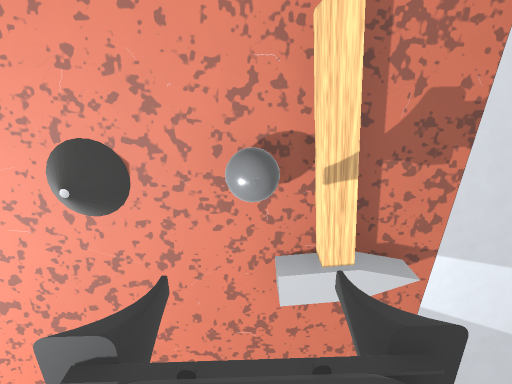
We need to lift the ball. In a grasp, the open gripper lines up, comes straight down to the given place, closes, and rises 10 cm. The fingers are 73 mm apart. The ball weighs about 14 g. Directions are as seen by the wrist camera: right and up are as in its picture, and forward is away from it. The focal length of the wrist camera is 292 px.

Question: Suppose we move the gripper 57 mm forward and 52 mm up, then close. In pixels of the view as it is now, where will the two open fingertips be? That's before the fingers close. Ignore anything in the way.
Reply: (195, 172) and (311, 170)

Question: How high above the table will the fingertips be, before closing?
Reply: 21 mm

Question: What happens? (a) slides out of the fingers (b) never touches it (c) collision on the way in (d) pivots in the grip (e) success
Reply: e

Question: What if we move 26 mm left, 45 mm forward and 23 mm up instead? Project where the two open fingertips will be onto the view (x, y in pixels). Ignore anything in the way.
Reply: (147, 220) and (271, 217)

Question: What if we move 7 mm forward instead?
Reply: (173, 279) and (331, 275)

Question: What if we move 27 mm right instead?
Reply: (230, 284) and (396, 279)

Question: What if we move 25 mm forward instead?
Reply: (182, 269) and (322, 265)

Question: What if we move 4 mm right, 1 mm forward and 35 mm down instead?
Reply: (178, 364) and (345, 358)

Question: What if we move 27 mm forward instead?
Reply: (184, 268) and (322, 264)

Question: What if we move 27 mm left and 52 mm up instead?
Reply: (105, 165) and (273, 161)
